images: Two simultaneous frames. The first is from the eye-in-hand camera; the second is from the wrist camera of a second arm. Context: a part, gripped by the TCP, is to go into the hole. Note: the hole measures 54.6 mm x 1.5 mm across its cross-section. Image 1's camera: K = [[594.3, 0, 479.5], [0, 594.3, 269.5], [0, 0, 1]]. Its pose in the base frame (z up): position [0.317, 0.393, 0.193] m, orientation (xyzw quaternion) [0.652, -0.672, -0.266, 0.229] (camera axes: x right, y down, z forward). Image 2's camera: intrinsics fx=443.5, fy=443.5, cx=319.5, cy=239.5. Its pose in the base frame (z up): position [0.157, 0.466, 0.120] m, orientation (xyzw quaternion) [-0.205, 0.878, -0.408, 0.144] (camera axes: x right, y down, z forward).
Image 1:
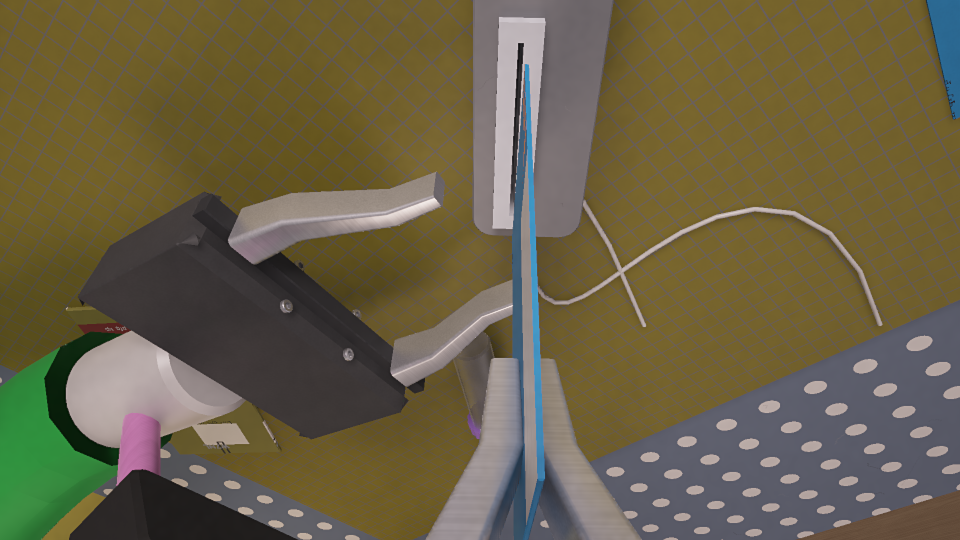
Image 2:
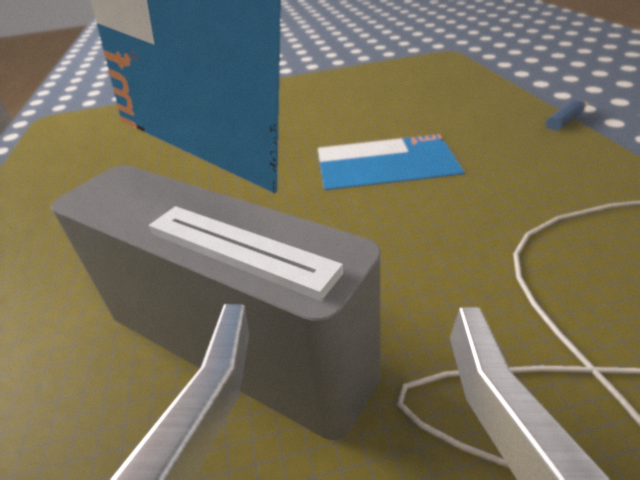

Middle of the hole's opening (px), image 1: [515, 138]
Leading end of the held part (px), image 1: [519, 162]
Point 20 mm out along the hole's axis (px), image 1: [516, 175]
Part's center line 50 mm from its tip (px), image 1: [522, 339]
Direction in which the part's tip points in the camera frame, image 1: [0.03, -0.79, 0.62]
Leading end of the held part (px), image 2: [193, 154]
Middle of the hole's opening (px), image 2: [237, 243]
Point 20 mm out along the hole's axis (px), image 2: [222, 185]
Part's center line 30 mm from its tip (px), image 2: [177, 38]
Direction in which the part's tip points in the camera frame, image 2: [-0.08, 0.72, 0.69]
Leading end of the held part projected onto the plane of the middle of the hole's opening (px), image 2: [217, 234]
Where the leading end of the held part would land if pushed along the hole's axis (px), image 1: [518, 111]

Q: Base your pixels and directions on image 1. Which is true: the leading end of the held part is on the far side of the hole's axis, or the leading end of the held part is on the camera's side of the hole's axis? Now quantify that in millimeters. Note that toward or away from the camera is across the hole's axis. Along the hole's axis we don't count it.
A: Camera's side, 8.3 mm

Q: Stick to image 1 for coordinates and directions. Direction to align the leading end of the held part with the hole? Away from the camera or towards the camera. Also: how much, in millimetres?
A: Away, 8.3 mm

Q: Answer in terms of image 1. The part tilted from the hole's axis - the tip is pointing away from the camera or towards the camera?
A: Towards

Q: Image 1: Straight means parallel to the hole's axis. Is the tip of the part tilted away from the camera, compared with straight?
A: No

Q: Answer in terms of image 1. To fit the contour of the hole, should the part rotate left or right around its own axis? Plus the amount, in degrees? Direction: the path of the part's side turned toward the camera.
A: 0 deg

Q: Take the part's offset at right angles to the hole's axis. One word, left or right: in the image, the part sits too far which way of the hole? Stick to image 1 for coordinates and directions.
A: right

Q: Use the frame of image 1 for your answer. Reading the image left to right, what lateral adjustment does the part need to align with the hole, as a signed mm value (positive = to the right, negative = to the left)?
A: -0.8 mm

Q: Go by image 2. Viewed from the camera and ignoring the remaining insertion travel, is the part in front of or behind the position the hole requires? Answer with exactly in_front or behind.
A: behind

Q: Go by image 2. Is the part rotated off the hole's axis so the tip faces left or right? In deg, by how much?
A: Left, 7 deg

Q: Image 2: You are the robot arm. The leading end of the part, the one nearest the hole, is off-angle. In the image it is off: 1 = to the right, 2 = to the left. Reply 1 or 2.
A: 2
